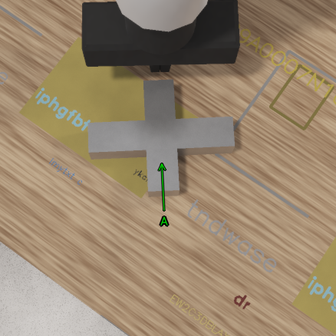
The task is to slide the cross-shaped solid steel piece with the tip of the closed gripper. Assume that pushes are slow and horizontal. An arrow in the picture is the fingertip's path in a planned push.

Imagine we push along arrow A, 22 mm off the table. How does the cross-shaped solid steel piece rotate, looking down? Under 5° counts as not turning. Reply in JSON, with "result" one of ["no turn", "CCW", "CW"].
{"result": "no turn"}
